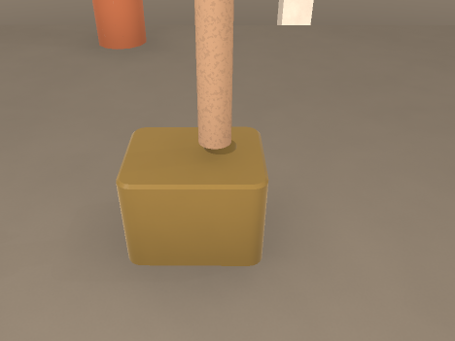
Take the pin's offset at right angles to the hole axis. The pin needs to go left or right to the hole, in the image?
Right
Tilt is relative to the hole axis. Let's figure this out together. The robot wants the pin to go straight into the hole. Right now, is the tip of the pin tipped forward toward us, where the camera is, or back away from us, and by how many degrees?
Forward toward us, 3 degrees.
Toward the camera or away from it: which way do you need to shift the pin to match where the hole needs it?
Away
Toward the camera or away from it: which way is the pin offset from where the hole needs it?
Toward
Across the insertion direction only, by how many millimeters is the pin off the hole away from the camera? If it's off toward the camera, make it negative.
-5.3 mm
